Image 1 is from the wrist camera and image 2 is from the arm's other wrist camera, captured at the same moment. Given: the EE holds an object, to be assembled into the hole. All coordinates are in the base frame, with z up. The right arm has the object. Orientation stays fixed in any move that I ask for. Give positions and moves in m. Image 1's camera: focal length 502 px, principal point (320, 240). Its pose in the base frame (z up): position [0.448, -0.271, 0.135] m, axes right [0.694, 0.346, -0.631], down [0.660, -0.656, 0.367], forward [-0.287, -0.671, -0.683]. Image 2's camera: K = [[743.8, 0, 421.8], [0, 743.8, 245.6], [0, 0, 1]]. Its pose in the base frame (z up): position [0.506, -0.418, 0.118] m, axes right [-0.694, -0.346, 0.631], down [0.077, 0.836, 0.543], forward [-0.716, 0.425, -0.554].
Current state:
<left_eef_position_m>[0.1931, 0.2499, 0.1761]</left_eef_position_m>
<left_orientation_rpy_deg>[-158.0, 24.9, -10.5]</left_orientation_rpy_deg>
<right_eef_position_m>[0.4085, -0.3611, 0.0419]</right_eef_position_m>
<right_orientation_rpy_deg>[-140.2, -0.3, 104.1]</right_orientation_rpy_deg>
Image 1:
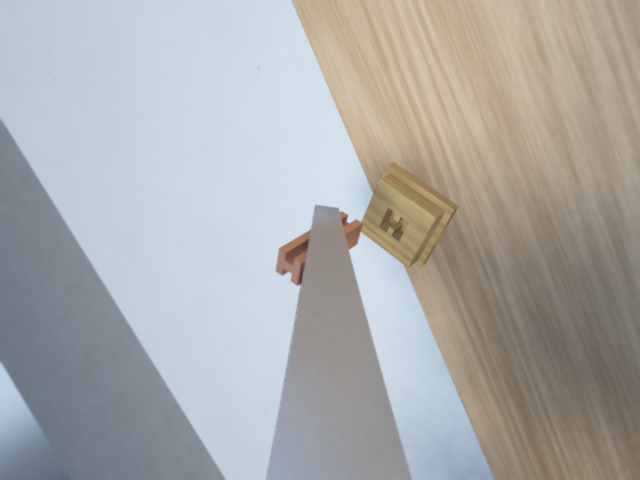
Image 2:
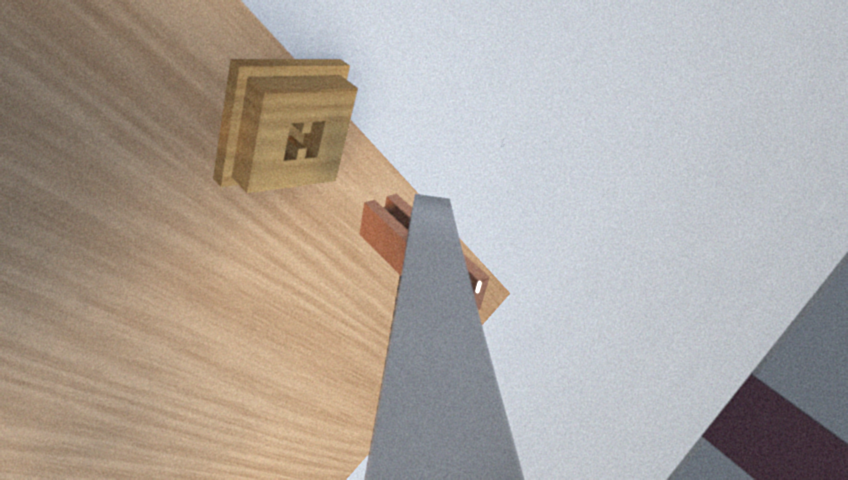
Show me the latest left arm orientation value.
[-158.0, 24.9, -10.5]
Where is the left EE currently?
[0.1931, 0.2499, 0.1761]
